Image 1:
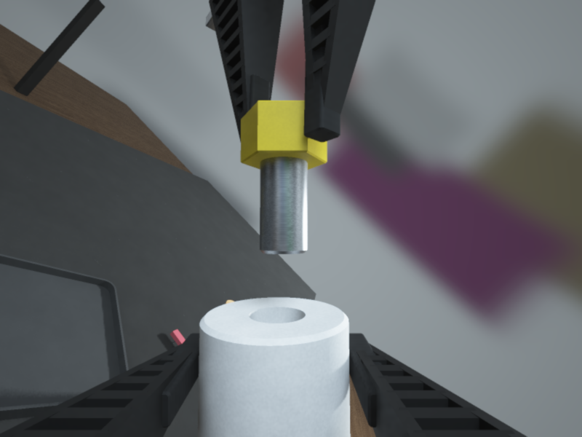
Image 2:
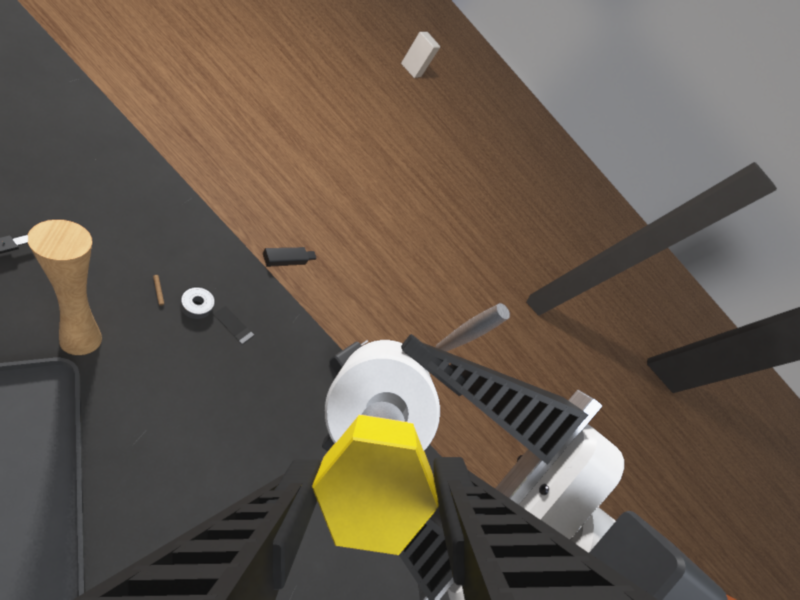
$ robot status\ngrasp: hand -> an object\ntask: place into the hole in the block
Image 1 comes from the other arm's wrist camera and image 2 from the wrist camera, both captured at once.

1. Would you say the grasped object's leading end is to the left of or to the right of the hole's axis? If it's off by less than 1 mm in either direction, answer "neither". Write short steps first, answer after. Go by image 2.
Tip at [382, 423], hole at [386, 414]
Gap along the axis ≈ 20.4 mm
Pushed straight in, it lands at [383, 405]
Its miss has a component of 3.4 px left
Scale that way ≈ 2.36 px/mm
Offset = 3.4 / 2.36 = 1.4 mm
Answer: left
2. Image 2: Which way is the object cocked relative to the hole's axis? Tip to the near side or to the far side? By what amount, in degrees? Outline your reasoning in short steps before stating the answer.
If it were straight, the object would be seen about 20° from end-on
It's seen about 20° from end-on
Its back end leans 20 - 20 = 0°
Answer: 0°
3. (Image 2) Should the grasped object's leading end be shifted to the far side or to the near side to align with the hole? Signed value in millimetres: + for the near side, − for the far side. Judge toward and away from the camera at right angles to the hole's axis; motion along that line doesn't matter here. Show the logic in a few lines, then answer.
Image 2: tip at [382, 423], hole at [386, 414]
Image 1: tip at [283, 252], hole at [277, 314]
Let g be the gap along the axis, d the offset away from image 2's camera, and s the offset to the right in image 2
s ≈ -1.5 mm
In image 2 it looks 3.4 mm out along the axis: 0.32 g + 0.95 d + 0.01 s = 3.4
In image 1 it looks 20.5 mm out along the axis: 0.96 g - 0.14 d - 0.23 s = 20.5
Solving: g = 20.5 mm, d = -3.3 mm
Answer: -3.3
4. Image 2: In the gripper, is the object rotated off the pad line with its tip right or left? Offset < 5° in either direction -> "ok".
ok
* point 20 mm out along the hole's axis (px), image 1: [277, 254]
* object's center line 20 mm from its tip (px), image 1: [283, 196]
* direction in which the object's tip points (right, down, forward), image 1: [0.00, 1.00, -0.06]
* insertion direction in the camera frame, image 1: [0.00, 1.00, -0.06]
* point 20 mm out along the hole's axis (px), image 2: [385, 432]
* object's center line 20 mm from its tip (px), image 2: [380, 446]
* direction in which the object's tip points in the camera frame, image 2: [-0.02, -0.04, 1.00]
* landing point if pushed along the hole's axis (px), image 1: [283, 311]
